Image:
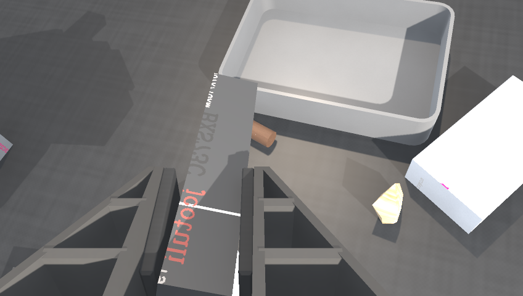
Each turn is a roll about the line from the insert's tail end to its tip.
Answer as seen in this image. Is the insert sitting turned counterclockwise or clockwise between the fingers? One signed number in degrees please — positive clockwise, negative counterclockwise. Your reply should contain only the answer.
13
